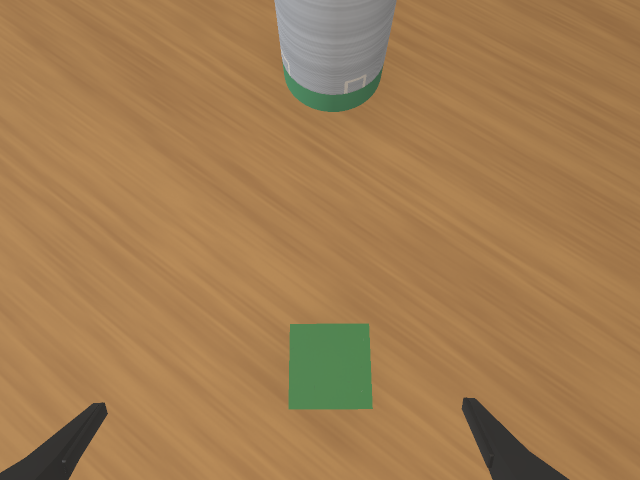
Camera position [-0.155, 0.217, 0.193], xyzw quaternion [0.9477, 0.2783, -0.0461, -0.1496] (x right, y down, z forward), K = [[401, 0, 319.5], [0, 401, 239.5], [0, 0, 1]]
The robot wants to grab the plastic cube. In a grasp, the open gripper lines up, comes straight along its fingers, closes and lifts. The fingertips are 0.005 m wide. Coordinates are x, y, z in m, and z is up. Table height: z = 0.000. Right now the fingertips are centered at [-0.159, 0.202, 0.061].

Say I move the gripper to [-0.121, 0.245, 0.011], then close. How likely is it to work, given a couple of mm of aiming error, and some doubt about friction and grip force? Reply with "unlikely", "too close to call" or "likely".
too close to call

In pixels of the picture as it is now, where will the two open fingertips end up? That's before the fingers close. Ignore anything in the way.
[296, 359] and [546, 356]
